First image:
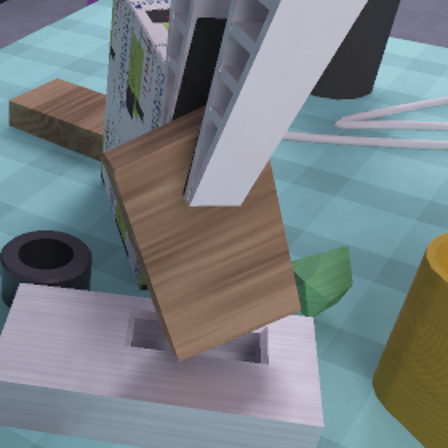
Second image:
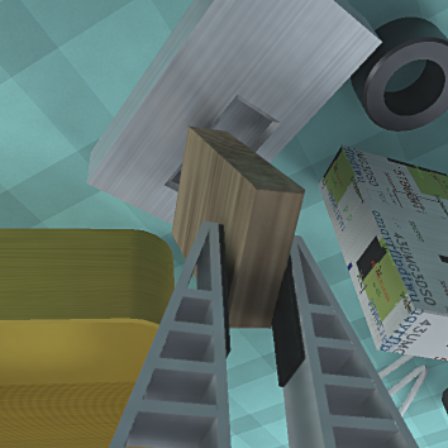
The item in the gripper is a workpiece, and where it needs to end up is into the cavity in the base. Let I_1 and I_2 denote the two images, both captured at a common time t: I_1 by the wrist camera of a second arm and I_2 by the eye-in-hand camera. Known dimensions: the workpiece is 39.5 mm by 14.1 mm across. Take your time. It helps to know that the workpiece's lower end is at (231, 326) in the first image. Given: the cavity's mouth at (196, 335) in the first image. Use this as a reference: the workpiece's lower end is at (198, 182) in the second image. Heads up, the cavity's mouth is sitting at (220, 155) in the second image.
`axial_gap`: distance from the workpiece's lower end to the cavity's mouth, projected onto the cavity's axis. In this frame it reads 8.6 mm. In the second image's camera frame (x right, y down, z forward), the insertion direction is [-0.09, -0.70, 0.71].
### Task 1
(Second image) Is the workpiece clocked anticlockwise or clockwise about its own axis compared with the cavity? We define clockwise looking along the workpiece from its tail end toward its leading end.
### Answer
anticlockwise
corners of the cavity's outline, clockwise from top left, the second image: (238, 101), (273, 124), (205, 201), (171, 183)
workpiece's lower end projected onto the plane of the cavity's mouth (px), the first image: (226, 347)
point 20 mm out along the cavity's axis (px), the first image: (206, 285)

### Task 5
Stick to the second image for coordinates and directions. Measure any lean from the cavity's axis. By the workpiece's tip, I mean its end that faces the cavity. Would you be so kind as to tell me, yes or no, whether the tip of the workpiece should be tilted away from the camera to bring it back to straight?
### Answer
No

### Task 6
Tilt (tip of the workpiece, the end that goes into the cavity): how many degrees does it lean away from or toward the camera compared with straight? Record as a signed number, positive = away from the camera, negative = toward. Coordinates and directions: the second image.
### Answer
18°
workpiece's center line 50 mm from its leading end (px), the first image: (193, 191)

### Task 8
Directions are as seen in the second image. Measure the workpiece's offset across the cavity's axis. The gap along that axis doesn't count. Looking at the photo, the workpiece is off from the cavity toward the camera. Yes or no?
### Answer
No
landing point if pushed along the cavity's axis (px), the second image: (196, 168)
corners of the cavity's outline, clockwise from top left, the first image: (136, 313), (261, 328), (261, 359), (131, 342)

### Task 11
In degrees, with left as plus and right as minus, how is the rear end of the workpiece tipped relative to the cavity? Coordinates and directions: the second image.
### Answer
-13°

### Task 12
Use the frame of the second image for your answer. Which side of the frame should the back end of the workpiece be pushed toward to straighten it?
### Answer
Left
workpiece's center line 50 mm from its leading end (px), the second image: (240, 234)

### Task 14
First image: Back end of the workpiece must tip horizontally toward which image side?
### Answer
Right
